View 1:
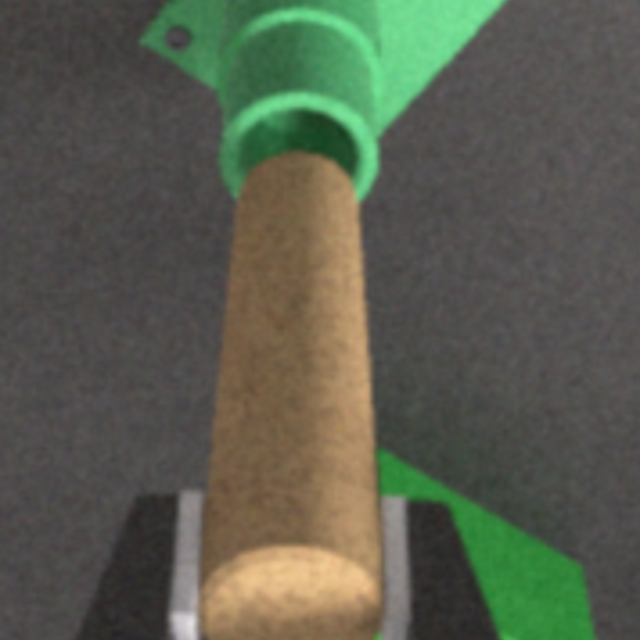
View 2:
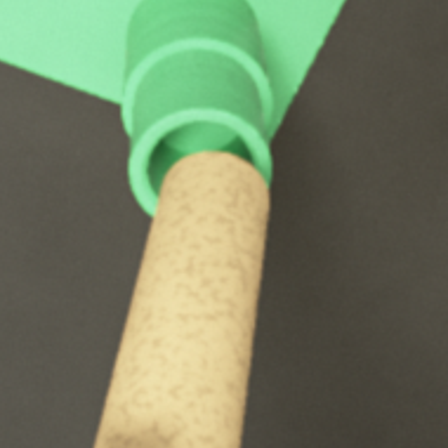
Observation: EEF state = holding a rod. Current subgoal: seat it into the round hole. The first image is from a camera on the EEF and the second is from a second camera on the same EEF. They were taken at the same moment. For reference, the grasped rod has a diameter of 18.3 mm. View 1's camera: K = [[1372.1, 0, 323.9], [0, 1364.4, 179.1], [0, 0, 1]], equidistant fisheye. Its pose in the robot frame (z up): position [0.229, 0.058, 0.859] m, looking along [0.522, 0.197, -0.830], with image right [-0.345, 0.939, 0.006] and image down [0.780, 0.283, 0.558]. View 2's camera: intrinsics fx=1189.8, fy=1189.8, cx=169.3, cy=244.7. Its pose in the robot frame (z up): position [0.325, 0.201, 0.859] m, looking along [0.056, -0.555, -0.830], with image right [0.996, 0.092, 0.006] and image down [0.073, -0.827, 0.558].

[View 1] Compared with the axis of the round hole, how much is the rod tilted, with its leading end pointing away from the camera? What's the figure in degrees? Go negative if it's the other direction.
8.2
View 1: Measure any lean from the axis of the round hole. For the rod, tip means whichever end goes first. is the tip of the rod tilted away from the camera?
yes
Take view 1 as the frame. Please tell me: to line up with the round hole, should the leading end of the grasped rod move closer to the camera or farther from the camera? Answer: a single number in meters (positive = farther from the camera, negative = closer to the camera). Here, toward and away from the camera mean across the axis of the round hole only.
-0.0023
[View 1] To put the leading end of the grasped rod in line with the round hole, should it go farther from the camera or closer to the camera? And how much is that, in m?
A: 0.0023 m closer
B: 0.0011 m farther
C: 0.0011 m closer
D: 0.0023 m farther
A
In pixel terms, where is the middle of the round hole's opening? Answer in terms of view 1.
(298, 162)
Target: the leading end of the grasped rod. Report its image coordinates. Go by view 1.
(297, 204)
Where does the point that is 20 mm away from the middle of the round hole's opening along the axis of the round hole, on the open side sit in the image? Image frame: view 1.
(297, 237)
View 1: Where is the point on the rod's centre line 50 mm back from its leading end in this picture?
(293, 388)
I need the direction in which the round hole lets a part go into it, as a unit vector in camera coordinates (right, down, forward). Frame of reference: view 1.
[-0.01, -0.56, 0.83]
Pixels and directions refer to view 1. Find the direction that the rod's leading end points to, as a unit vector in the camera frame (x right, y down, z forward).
[-0.01, -0.43, 0.90]
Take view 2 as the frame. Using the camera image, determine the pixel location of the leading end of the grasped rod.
(215, 195)
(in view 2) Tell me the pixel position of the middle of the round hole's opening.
(200, 173)
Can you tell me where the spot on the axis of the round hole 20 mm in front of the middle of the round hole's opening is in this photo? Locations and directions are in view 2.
(204, 236)
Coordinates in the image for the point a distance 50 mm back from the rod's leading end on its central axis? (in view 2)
(177, 396)
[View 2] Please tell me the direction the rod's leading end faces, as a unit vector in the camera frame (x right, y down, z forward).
[0.13, -0.58, 0.80]
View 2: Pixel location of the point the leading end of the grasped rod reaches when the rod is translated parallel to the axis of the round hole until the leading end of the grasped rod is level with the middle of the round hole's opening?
(213, 171)
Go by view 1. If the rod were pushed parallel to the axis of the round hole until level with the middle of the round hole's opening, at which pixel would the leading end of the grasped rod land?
(297, 174)
